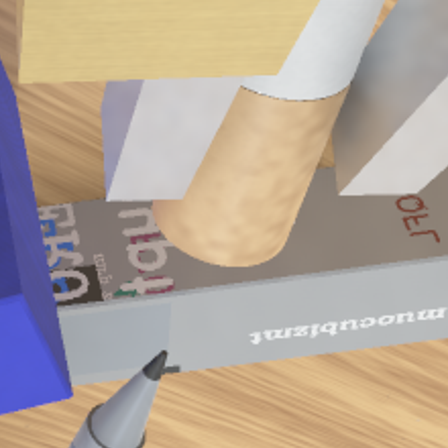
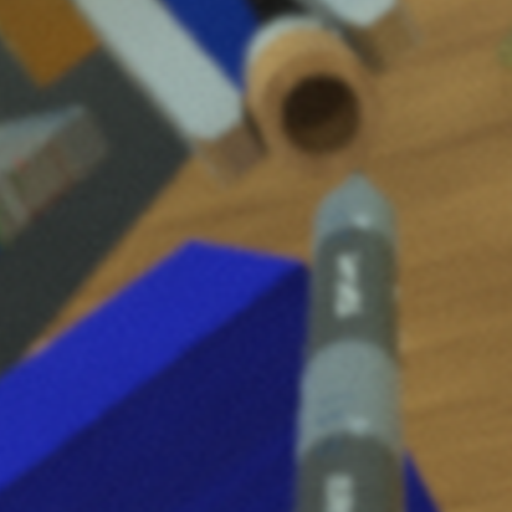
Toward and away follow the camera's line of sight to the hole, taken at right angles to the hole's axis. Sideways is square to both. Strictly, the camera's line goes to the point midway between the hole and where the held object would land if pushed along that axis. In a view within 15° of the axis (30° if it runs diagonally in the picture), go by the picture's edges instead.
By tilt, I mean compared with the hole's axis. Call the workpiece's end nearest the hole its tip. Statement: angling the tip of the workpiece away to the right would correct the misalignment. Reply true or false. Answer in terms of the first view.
false

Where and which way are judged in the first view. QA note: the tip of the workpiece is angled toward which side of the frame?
Right

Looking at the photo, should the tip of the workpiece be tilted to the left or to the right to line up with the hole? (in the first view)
To the left.

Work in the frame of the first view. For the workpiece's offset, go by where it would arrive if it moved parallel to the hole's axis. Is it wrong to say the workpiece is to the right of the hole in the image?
Yes

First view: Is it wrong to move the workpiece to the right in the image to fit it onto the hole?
No

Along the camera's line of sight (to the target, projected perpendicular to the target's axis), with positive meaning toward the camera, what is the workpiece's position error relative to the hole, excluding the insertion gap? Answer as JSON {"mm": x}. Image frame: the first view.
{"mm": -3}
